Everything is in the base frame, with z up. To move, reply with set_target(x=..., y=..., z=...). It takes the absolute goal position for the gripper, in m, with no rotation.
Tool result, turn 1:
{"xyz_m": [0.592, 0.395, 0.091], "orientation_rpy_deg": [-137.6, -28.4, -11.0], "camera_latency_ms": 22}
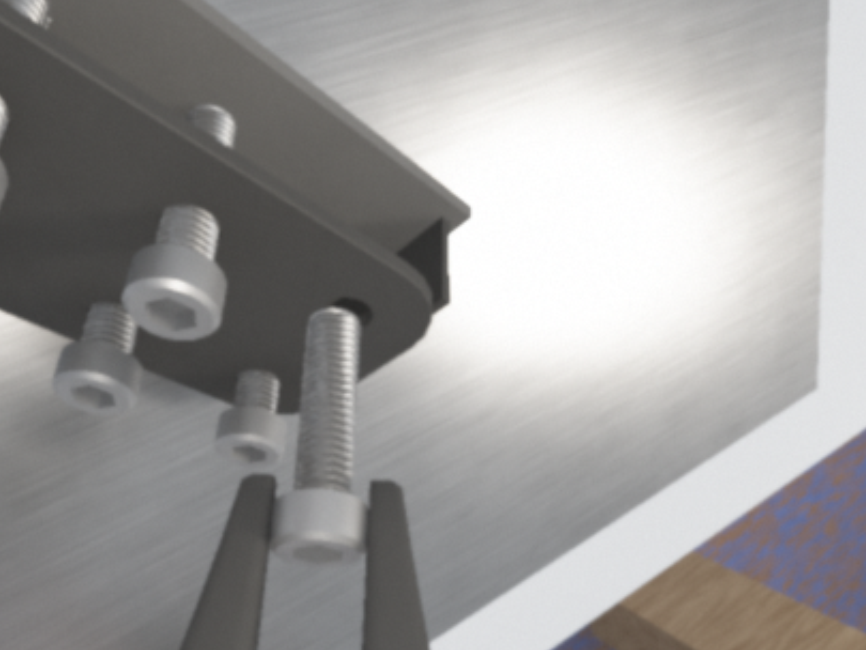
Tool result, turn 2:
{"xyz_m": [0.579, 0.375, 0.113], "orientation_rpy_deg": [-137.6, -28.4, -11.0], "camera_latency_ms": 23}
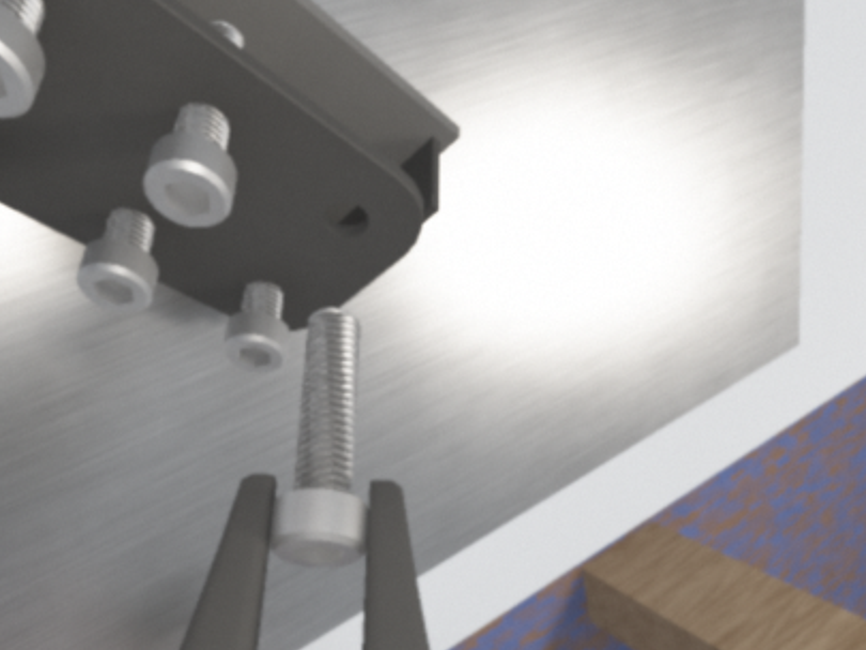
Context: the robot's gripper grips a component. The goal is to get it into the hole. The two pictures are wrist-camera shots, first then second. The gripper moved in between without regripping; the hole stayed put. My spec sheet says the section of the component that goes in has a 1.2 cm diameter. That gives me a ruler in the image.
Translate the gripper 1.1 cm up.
set_target(x=0.579, y=0.375, z=0.124)
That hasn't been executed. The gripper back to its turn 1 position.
set_target(x=0.592, y=0.395, z=0.091)
